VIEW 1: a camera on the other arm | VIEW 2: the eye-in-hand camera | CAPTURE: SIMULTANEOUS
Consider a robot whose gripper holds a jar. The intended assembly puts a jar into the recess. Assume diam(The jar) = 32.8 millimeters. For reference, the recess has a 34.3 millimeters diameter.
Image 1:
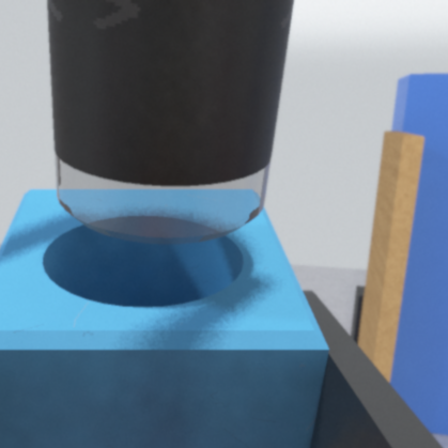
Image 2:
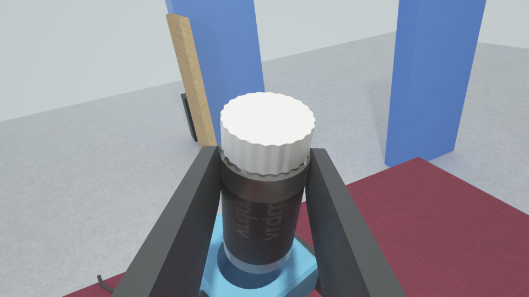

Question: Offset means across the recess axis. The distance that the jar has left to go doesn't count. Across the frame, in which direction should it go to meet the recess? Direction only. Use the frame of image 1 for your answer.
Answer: left
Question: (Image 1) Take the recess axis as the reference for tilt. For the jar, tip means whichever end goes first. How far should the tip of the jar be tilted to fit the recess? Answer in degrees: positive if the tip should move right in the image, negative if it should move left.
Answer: +2°
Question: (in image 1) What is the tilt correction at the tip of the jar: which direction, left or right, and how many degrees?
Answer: Right, 2°
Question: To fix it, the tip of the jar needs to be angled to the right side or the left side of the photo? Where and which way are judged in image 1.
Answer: It needs to be angled to the right side.
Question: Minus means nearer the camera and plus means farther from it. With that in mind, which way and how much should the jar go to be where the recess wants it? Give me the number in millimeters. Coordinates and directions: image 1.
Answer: +2 mm
